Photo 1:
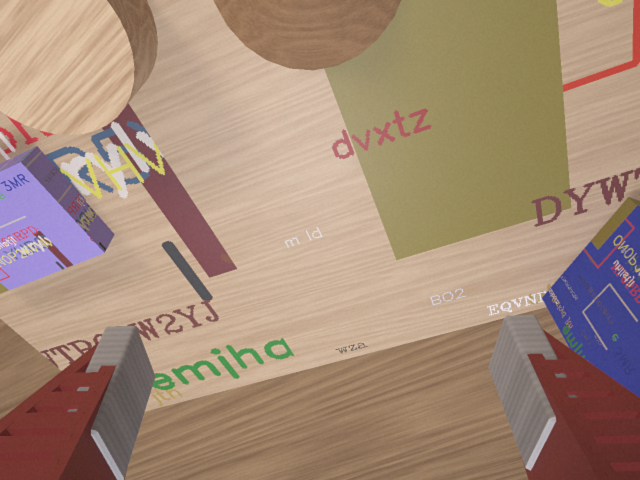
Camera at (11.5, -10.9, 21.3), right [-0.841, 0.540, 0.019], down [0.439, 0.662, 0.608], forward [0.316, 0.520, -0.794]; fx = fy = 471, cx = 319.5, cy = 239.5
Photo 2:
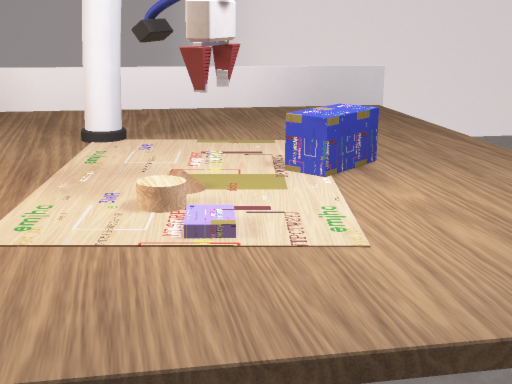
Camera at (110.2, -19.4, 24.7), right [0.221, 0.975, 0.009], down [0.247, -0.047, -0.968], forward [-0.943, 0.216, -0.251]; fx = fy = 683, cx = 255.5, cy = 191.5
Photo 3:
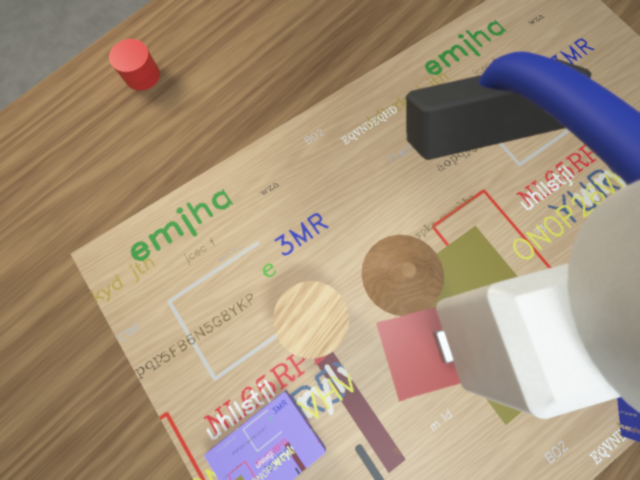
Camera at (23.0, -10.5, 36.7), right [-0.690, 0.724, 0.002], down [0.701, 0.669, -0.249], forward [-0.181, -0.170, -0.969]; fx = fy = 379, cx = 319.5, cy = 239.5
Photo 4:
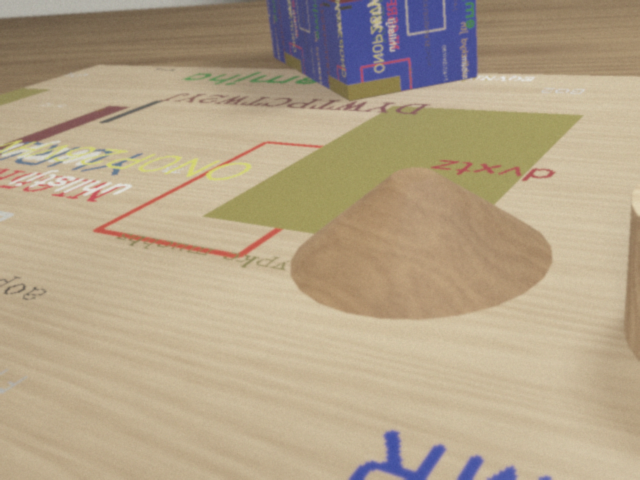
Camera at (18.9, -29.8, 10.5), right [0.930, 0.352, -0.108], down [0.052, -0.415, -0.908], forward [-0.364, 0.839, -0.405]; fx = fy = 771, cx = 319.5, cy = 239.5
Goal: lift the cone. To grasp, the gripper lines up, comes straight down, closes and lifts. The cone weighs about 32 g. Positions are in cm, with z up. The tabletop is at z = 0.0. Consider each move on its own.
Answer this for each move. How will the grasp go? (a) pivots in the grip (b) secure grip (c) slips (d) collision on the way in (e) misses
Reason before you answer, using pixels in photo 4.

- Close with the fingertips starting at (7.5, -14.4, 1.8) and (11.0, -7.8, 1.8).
Open fingertips: (160, 274) and (361, 189)
Their height above the table: 1.8 cm
Way in: a finger hits the cone at (382, 183).
Answer: d

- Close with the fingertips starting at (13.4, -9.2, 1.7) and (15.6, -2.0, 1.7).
Open fingertips: (421, 210) and (527, 137)
Their height above the table: 1.7 cm
Way in: a finger hits the cone at (413, 183).
Answer: d
